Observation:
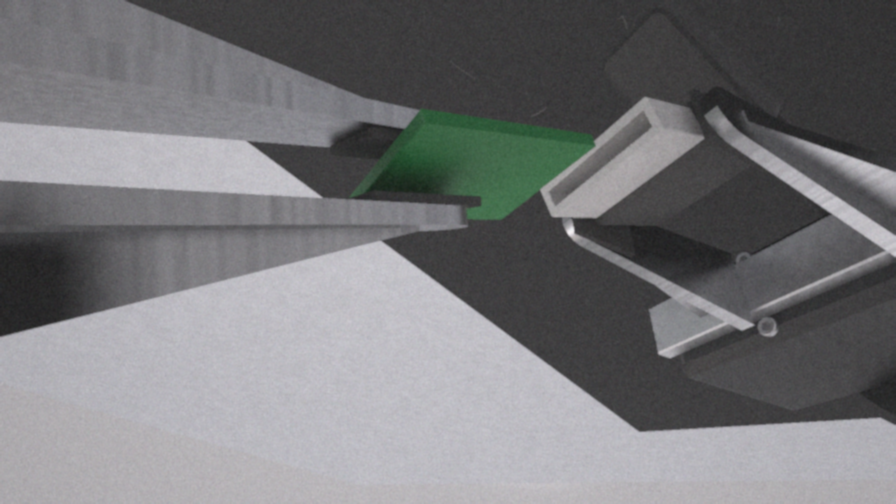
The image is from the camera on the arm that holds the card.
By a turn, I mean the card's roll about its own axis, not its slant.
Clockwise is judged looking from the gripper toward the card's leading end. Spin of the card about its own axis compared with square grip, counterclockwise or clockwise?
Counterclockwise

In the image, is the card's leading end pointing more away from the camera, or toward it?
Away

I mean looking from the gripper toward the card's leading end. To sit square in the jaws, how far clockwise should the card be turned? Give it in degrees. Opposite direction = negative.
22

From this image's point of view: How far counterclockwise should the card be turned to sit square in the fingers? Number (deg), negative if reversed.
-22
